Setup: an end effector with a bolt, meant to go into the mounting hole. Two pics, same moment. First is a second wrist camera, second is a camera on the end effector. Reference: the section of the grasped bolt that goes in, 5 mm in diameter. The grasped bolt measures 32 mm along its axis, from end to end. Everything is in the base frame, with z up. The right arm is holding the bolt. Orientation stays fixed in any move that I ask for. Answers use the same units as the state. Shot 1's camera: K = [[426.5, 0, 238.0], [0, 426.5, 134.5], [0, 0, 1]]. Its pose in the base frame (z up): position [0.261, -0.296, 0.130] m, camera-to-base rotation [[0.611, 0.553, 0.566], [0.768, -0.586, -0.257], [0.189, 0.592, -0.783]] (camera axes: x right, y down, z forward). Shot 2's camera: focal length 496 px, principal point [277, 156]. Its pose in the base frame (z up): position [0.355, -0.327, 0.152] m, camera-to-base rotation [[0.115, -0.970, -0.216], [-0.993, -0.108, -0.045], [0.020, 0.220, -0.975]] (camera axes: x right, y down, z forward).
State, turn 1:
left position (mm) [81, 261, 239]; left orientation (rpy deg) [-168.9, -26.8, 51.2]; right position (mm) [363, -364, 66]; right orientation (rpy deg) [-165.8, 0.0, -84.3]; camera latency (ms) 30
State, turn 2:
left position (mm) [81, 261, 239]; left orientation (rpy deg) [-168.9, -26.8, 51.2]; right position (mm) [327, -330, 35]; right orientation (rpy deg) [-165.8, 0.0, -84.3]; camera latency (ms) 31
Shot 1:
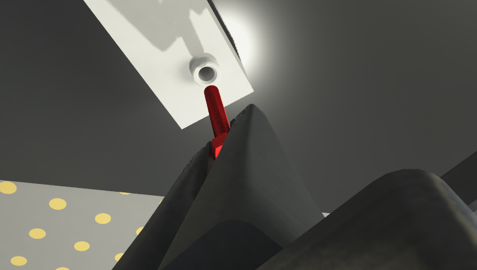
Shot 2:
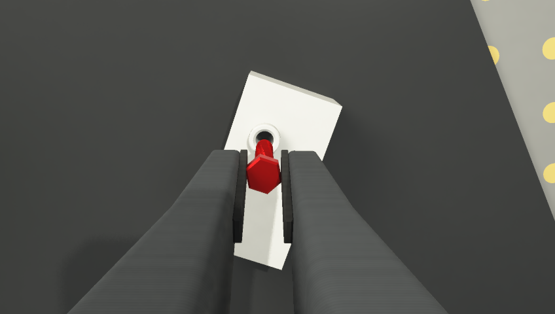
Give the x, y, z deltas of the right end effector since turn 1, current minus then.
[-36, 34, -31]
